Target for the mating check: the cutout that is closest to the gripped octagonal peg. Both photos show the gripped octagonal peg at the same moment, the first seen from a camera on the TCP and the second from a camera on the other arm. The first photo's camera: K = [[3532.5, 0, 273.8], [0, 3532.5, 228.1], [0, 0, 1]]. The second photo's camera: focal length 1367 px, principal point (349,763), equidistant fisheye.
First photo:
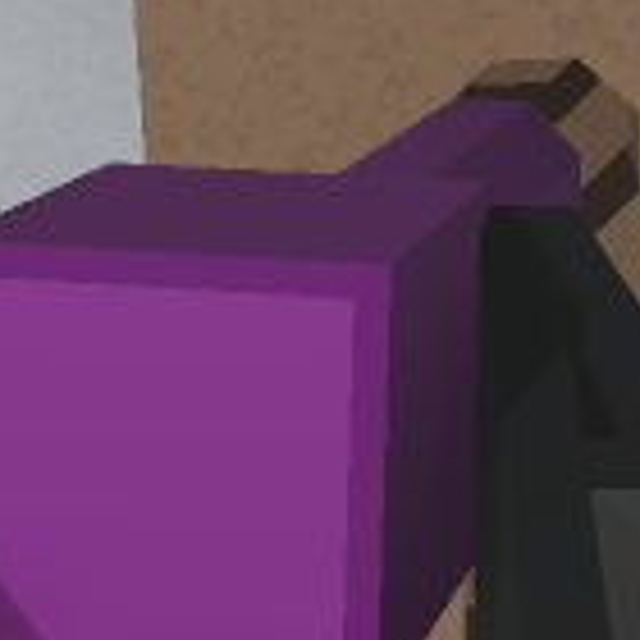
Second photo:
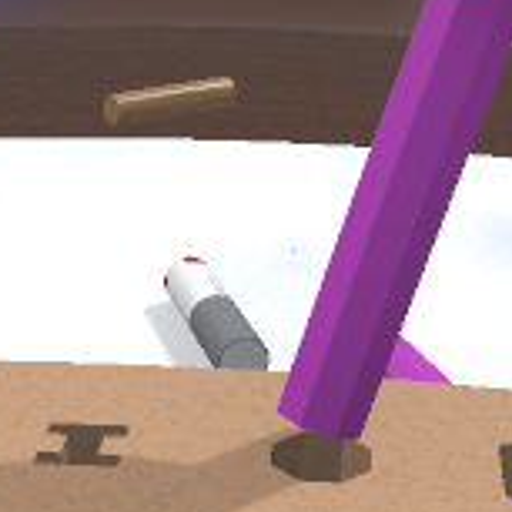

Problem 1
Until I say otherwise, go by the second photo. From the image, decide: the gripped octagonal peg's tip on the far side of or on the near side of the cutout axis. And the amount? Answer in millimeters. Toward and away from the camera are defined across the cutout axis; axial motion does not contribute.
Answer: Far side, 3 mm
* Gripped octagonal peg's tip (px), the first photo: (489,189)
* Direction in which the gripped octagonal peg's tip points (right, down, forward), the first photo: [0.20, -0.13, 0.97]
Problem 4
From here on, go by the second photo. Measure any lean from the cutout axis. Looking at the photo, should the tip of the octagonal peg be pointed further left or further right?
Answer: It should be pointed further right.
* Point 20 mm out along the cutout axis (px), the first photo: (560,302)
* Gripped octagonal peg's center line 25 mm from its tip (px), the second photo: (394,216)
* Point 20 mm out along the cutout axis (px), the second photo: (332,294)
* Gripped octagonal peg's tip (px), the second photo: (319,420)
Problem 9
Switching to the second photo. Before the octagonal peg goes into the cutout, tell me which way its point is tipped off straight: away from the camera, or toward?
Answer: Toward
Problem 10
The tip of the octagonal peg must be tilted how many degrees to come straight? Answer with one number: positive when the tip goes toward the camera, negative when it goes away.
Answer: -10°
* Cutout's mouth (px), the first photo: (536,155)
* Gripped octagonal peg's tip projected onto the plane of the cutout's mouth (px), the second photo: (317,444)
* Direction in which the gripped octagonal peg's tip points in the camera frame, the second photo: [-0.33, 0.80, 0.50]
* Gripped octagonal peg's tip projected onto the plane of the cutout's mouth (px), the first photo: (487,167)
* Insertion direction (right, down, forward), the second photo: [-0.07, 0.74, 0.67]
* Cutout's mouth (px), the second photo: (321,456)
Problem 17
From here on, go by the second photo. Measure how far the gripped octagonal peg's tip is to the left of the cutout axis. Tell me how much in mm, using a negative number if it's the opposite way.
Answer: +1
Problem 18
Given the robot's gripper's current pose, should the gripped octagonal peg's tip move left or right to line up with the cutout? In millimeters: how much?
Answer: Right, 1 mm
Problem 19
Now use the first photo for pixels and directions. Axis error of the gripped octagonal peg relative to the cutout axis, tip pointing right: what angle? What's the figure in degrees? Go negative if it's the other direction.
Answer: +8
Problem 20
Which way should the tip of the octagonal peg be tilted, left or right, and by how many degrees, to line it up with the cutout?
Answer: Left, 8 degrees
